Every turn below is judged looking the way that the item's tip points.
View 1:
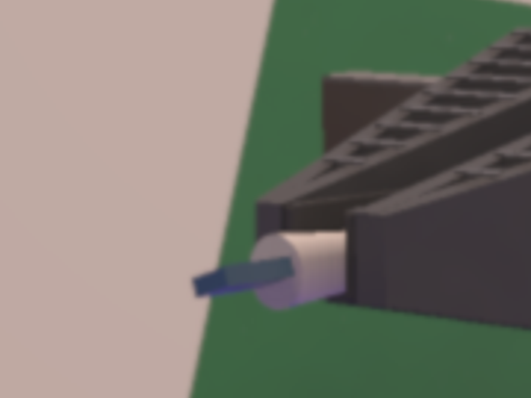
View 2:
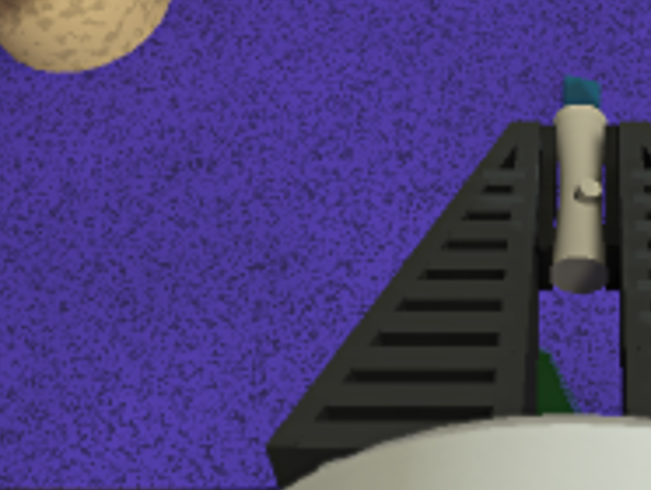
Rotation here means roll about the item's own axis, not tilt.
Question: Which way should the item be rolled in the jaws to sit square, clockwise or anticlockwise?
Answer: anticlockwise
